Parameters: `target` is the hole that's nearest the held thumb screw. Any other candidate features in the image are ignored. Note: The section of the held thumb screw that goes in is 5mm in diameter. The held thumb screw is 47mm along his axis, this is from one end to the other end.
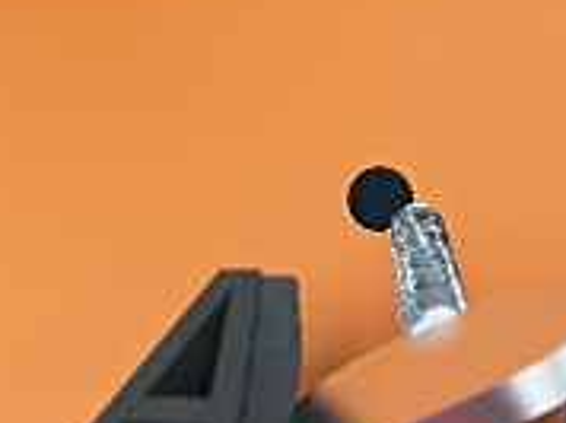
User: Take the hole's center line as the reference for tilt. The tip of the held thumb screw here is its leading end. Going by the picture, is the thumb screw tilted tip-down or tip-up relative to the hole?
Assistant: tip-up
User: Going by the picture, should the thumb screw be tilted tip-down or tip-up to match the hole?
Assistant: tip-down
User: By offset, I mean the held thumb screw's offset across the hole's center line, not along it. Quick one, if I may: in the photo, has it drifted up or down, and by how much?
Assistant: Down, 3.3 mm
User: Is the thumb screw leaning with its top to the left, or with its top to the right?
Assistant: Top to the right
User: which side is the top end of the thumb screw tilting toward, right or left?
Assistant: right
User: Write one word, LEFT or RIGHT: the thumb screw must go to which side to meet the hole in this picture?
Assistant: LEFT
